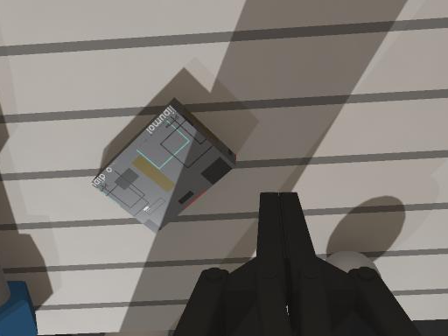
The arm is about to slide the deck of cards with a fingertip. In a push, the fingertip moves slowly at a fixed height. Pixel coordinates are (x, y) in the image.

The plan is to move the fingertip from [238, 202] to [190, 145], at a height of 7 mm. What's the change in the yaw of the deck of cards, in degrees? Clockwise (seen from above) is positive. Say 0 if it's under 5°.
-39
